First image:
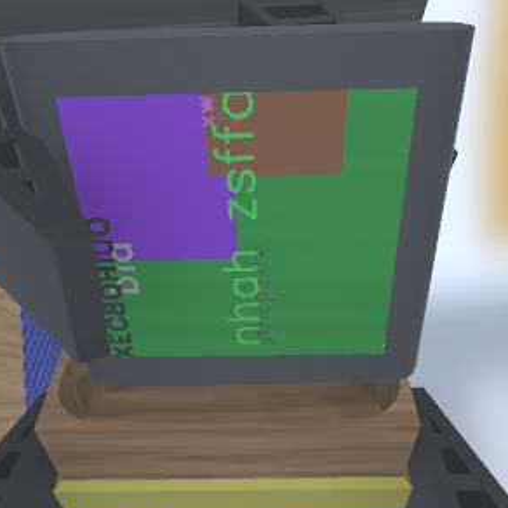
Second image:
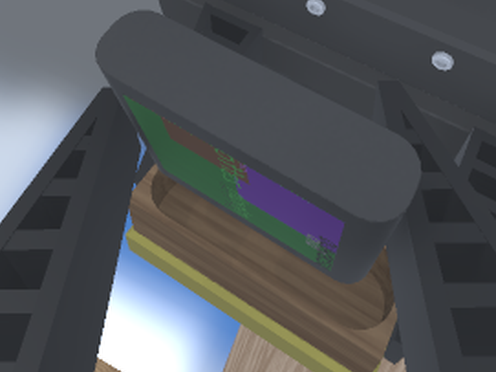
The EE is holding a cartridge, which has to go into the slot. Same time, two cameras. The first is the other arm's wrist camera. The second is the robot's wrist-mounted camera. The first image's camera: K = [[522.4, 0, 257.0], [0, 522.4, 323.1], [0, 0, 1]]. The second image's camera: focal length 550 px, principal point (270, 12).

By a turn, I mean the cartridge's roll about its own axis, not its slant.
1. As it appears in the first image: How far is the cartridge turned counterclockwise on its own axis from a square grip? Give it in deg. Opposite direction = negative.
-31
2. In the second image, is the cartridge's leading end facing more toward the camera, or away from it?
Away
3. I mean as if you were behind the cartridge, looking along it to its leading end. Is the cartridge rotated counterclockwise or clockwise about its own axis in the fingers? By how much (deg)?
Clockwise, 31°
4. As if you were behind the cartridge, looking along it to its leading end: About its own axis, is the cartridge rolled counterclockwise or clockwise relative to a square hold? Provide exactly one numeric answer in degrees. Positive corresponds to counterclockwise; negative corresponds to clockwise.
-31
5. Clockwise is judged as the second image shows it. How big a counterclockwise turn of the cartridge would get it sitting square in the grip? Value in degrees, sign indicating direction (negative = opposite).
31
